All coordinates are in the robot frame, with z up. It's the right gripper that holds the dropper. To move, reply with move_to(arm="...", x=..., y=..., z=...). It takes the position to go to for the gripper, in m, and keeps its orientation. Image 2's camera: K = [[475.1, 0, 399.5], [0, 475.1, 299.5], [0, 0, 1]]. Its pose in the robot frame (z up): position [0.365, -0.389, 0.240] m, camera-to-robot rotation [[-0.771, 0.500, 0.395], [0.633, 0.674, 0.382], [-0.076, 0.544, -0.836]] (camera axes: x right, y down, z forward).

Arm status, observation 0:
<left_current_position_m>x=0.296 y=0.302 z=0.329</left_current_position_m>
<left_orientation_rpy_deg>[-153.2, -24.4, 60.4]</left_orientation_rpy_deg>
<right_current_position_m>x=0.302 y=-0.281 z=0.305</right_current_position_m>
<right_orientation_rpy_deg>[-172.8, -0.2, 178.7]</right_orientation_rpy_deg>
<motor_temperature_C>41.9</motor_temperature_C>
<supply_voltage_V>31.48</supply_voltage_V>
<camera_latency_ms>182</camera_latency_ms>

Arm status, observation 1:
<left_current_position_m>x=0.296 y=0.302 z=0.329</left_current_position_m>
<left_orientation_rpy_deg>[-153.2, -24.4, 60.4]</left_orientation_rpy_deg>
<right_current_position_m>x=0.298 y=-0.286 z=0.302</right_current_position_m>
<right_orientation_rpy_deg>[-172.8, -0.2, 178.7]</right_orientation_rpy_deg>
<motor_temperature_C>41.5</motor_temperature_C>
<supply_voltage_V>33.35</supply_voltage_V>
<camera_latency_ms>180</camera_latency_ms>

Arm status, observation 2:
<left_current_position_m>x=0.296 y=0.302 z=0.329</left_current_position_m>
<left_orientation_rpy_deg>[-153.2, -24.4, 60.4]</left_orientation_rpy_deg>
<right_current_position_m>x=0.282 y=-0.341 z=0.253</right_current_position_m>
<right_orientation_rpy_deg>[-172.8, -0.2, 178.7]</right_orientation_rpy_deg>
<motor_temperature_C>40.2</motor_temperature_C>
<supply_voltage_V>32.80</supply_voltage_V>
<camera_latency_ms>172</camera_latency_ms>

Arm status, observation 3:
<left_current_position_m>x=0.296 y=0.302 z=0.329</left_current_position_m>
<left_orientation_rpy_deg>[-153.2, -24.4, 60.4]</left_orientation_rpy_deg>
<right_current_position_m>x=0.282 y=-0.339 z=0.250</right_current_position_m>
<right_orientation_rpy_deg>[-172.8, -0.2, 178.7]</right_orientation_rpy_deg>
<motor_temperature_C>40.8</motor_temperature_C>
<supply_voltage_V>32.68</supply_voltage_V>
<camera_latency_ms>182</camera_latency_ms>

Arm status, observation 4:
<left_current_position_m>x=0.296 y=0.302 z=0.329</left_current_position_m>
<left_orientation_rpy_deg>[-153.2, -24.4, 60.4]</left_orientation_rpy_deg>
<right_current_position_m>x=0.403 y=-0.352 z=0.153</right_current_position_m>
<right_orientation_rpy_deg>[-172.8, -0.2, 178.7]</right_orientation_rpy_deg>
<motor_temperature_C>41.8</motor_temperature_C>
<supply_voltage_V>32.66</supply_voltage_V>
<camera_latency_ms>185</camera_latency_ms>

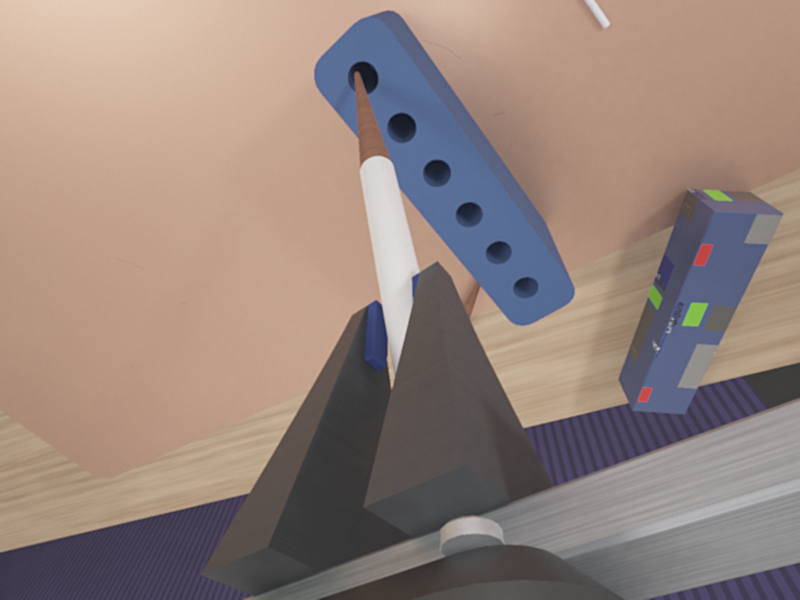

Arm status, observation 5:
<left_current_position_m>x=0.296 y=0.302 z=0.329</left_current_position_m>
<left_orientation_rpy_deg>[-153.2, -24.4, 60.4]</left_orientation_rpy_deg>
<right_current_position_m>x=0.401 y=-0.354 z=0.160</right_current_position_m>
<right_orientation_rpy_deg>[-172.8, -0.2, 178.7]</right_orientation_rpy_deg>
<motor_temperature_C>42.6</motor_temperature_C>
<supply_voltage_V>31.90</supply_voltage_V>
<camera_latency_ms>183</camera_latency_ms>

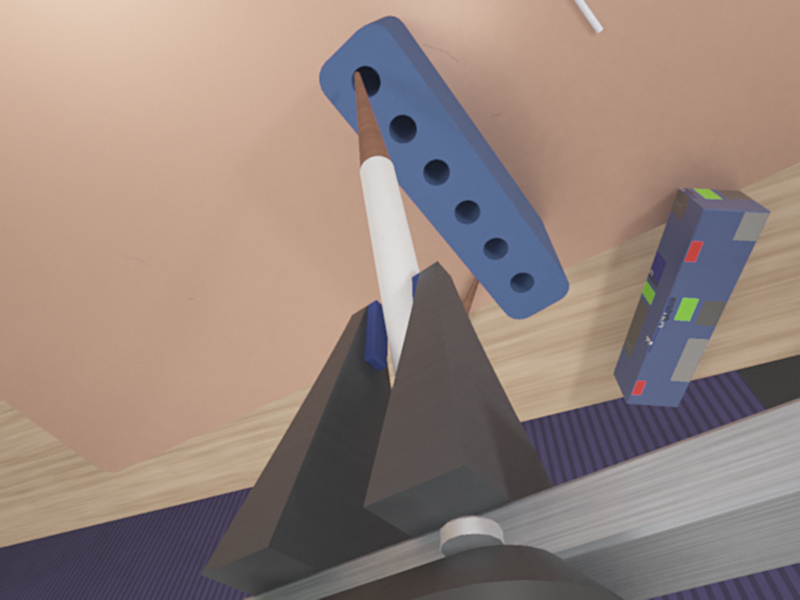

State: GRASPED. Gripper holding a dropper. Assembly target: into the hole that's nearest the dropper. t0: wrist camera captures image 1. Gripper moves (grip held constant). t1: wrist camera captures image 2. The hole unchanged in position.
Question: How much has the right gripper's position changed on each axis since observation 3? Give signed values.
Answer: x=0.119 y=-0.015 z=-0.090
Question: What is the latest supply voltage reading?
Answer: 31.90 V
